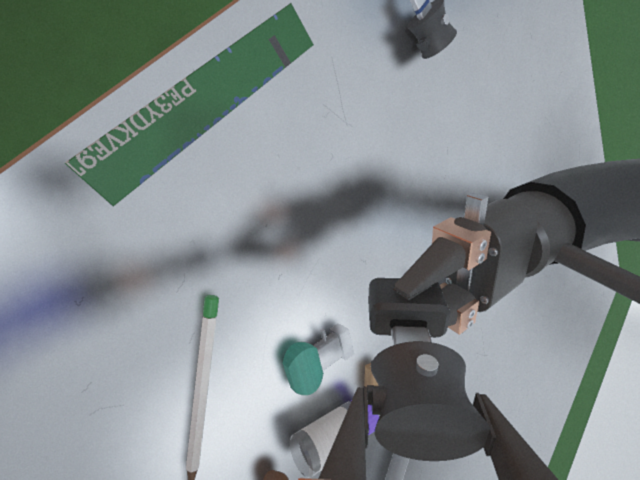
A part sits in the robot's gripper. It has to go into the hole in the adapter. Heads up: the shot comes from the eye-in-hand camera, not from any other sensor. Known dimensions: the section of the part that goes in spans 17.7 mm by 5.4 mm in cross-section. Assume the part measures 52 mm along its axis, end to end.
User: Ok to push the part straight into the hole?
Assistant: Yes. It's lined up and straight, so slide it straight in.
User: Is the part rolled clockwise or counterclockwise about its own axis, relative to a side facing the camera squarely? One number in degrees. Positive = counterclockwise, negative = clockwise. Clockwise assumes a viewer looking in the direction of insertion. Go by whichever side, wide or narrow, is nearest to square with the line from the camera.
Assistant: -15
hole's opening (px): [408, 324]
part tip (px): [409, 331]
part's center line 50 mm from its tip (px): [430, 429]
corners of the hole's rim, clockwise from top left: [390, 318], [427, 320], [426, 329], [389, 328]
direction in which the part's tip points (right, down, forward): [0.07, -0.43, 0.90]
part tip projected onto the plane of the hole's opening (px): [408, 324]
